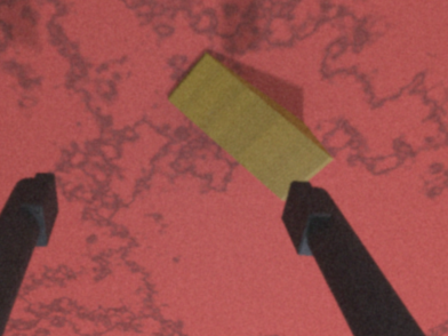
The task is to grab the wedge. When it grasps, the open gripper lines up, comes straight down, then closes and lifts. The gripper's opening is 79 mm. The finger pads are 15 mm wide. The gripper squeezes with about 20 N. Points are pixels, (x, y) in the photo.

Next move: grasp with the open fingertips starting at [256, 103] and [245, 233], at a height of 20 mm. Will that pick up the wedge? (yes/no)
no
